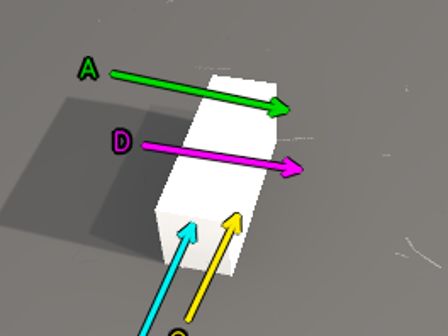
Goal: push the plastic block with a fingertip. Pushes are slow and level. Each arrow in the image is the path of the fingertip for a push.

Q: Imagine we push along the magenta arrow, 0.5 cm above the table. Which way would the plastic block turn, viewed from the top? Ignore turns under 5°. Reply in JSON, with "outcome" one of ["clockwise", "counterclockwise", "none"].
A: {"outcome": "clockwise"}
